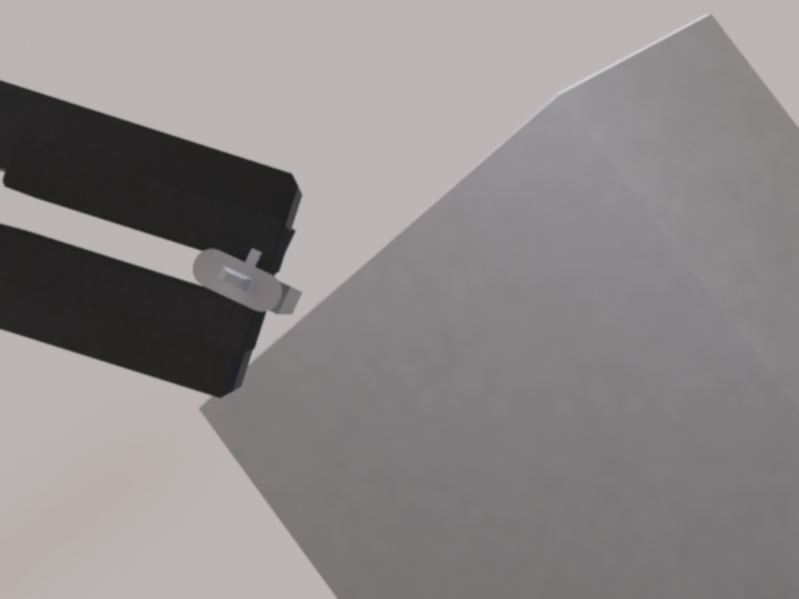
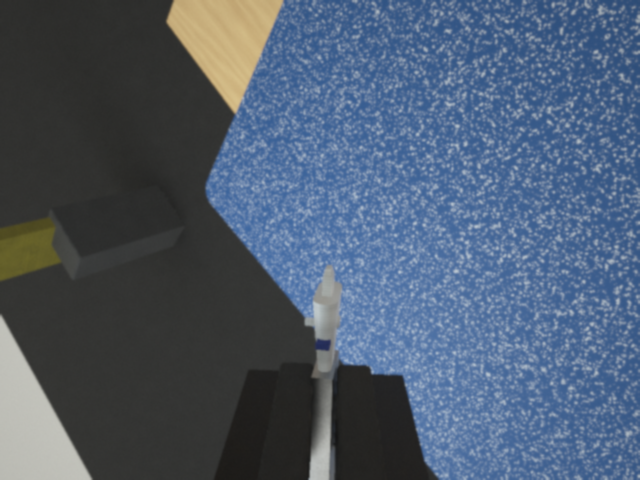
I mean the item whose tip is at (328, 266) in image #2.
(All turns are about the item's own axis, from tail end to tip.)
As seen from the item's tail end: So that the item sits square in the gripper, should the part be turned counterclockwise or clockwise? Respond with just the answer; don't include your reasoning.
clockwise
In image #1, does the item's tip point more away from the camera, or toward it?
toward
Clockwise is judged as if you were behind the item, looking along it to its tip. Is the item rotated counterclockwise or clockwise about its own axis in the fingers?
counterclockwise
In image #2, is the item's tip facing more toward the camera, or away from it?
toward
